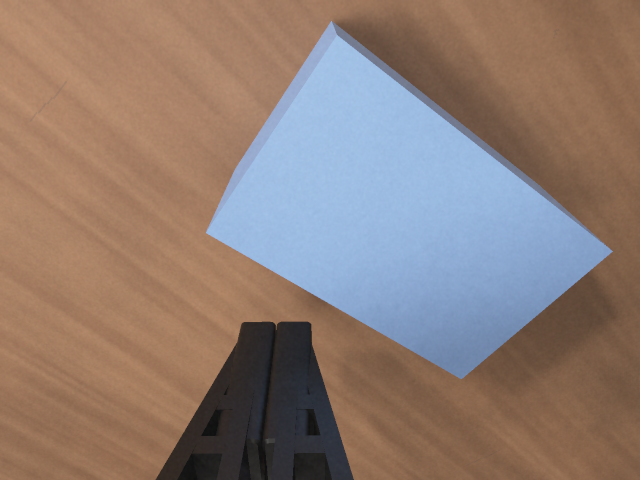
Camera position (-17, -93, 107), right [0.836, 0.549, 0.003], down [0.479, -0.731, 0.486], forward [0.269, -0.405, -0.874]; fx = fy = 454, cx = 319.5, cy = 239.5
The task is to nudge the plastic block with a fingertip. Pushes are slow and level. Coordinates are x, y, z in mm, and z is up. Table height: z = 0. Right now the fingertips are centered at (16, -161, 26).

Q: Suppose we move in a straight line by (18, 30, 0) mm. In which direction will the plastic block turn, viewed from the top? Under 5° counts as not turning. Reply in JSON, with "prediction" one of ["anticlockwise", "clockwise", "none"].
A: {"prediction": "anticlockwise"}
